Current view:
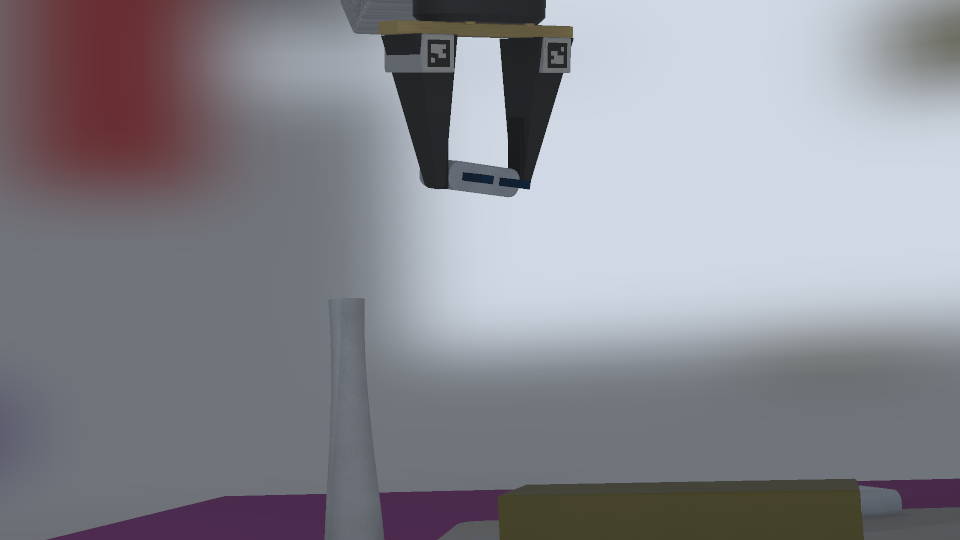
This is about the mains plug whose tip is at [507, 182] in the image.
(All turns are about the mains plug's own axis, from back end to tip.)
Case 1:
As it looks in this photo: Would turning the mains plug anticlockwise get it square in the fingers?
Yes
